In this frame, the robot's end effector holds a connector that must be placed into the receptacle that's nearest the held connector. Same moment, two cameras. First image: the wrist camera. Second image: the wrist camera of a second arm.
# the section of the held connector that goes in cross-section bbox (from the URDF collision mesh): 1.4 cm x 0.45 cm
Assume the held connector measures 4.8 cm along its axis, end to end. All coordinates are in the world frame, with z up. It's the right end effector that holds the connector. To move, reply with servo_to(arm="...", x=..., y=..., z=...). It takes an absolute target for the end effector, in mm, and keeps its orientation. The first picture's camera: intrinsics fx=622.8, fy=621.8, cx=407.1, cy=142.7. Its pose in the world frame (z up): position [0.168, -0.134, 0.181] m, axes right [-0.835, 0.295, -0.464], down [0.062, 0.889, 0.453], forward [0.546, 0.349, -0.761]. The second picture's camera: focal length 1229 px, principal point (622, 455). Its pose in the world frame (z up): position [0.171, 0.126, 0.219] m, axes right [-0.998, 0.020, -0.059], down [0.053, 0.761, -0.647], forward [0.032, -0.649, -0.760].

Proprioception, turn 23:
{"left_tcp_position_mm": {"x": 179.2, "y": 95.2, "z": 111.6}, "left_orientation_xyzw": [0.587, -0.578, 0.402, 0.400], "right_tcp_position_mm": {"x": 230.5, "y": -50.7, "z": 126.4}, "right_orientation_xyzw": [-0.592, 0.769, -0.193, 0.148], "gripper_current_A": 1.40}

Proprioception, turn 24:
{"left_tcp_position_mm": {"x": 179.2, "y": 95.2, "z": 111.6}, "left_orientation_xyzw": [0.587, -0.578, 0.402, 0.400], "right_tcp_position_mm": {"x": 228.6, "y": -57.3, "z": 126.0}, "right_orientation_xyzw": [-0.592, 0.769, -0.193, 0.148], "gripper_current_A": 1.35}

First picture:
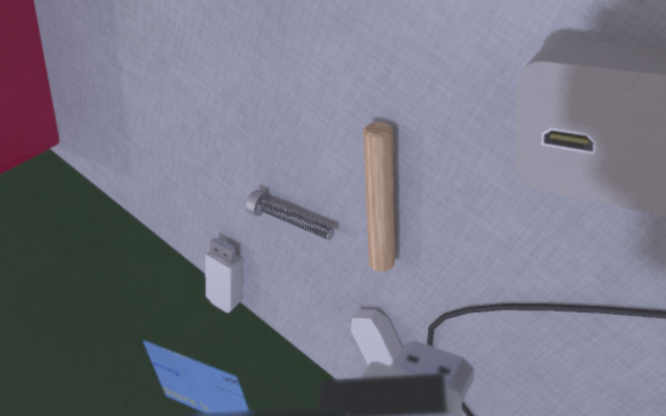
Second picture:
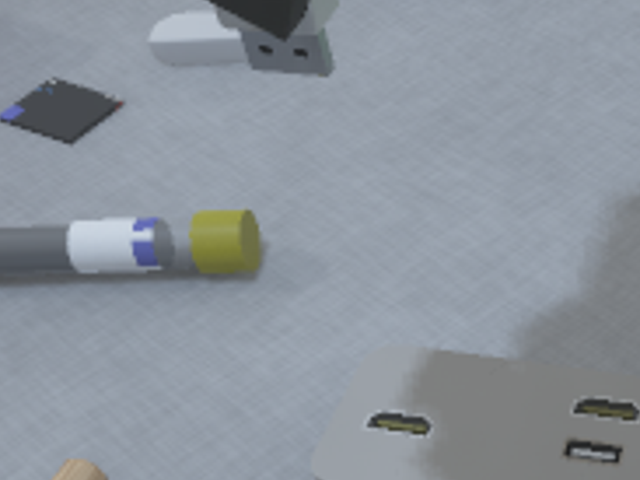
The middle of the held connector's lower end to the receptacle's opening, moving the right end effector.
servo_to(arm="right", x=228.6, y=-57.3, z=37.5)
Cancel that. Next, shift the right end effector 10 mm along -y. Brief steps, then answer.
Now at {"x": 228.6, "y": -57.3, "z": 126.0}
Move by {"x": 0.0, "y": -10.0, "z": 0.0}
x: 228.6 + 0.0 = 228.6
y: -57.3 - 10.0 = -67.3
z: 126.0 + 0.0 = 126.0
=> servo_to(arm="right", x=228.6, y=-67.3, z=126.0)
